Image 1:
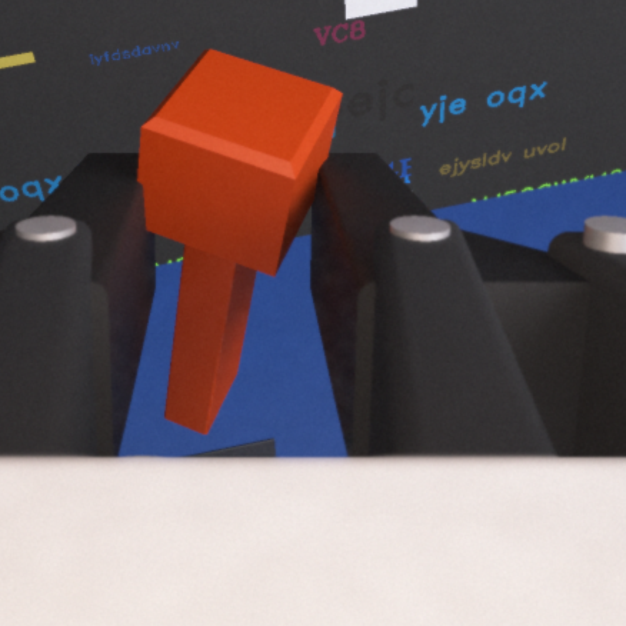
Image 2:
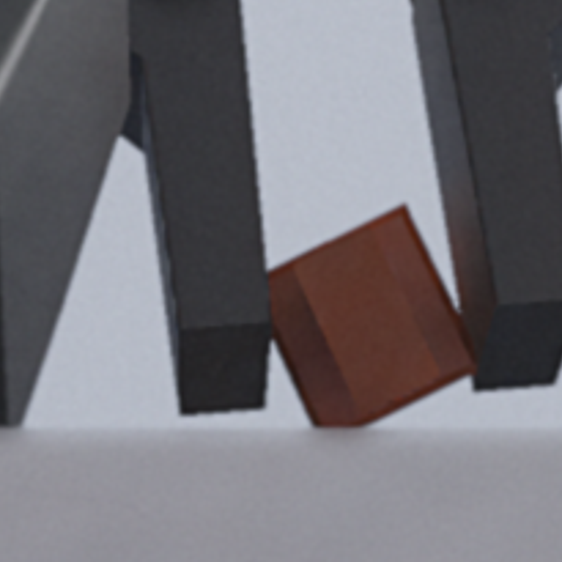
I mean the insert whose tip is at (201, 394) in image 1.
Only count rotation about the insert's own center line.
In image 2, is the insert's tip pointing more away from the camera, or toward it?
Toward

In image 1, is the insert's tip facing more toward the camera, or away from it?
Away

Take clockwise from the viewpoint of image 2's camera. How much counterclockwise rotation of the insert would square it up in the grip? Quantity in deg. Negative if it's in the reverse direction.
-21
